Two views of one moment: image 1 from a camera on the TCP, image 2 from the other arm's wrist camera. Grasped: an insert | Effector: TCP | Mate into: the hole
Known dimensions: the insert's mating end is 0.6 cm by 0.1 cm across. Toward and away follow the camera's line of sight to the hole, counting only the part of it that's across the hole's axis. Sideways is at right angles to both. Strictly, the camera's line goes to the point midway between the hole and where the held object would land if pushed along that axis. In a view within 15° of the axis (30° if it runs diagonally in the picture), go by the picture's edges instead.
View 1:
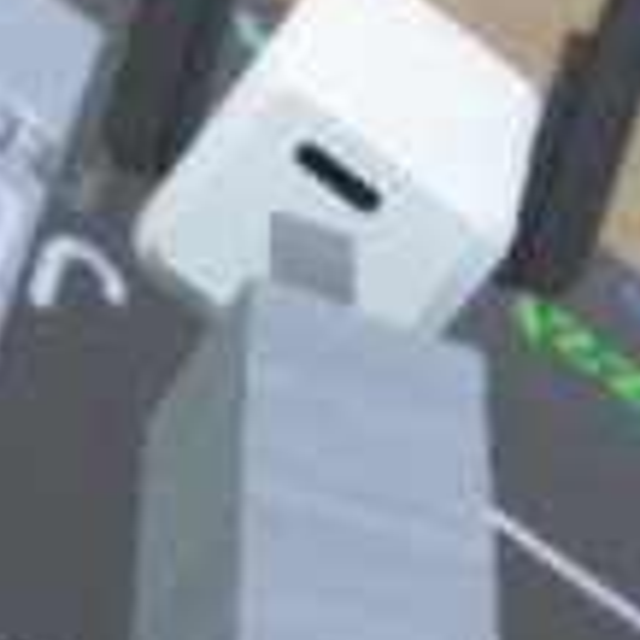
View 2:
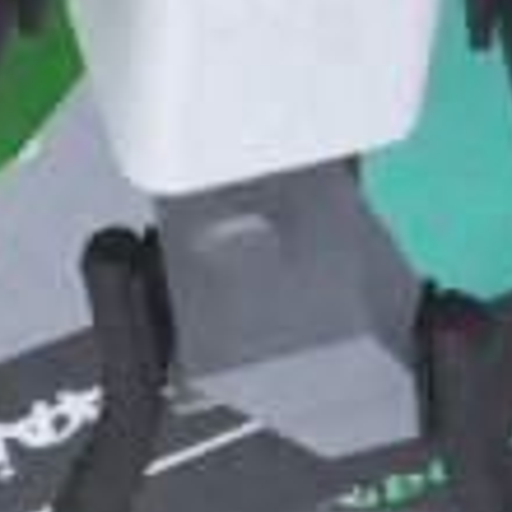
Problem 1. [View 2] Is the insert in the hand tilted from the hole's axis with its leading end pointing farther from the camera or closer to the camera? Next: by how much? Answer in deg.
closer, 26°
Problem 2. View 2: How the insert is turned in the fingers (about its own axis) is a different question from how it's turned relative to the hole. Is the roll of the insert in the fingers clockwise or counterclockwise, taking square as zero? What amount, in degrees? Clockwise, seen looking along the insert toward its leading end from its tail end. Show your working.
Across its leading end, its midline runs from (185, 239) to (262, 218)
Square in the fingers, that would run from (185, 221) to (262, 236)
So it's rolled about 24° clockwise
Answer: clockwise, 24°
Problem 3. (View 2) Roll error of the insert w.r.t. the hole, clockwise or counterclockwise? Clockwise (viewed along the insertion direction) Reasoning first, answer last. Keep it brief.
Across its leading end, its midline runs from (185, 239) to (262, 218)
Matched to the hole, that would run from (186, 244) to (260, 213)
So it's rolled about 8° counterclockwise
Answer: counterclockwise
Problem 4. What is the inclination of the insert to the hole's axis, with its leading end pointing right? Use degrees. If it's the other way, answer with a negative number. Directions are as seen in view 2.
-13
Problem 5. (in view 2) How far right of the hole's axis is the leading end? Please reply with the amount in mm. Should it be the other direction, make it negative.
0.0
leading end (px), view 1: (312, 227)
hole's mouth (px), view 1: (337, 178)
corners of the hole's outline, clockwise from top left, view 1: (307, 141), (381, 198), (368, 215), (294, 158)
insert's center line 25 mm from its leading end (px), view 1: (309, 538)
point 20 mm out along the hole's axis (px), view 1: (293, 266)
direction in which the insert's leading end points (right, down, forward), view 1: [0.01, -0.77, 0.64]
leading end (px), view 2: (223, 228)
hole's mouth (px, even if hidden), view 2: (235, 129)
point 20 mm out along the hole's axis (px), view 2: (215, 297)
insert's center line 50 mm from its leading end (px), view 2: (328, 325)
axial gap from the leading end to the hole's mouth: 11.5 mm
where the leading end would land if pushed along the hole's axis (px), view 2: (235, 128)
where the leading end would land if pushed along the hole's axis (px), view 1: (337, 179)
